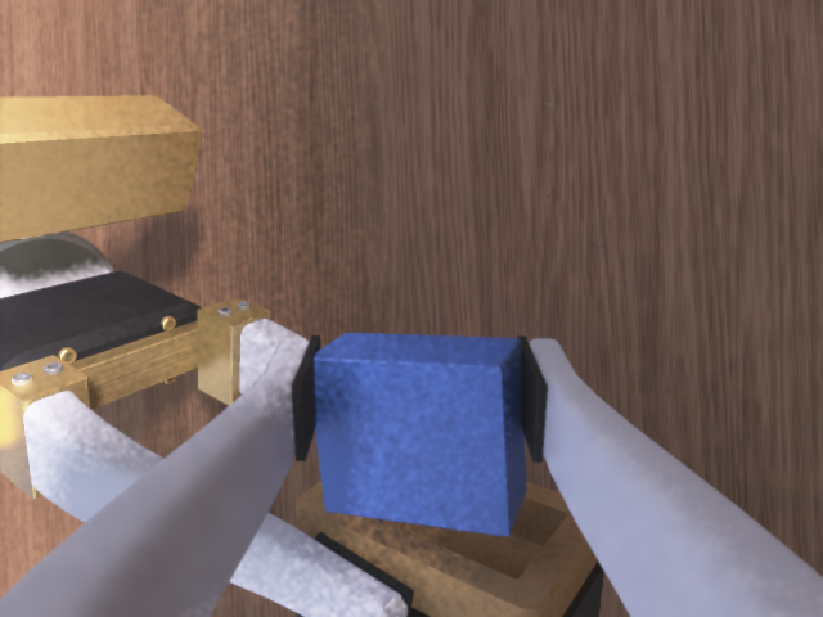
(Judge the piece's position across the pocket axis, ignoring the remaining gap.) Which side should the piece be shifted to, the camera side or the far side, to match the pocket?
The far side, 7.3 mm.

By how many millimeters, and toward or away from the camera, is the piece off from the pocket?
7.3 mm toward the camera.

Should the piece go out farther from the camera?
Yes

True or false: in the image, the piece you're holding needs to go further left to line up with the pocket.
False

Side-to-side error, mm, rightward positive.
-4.3 mm

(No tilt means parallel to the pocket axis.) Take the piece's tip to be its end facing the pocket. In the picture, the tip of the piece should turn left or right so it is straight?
left

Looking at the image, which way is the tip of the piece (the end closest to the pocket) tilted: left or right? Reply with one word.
right

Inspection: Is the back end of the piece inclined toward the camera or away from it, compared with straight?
The back end is inclined 3° away from the camera.

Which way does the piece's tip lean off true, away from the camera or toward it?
Toward

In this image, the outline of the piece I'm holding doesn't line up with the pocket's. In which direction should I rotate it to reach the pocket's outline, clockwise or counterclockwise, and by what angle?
Clockwise, 14°.

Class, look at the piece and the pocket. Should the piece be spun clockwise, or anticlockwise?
clockwise

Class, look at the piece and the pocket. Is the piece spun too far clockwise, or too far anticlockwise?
anticlockwise

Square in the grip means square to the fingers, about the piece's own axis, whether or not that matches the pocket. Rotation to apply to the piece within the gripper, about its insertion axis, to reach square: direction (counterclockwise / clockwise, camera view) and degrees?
counterclockwise, 20°
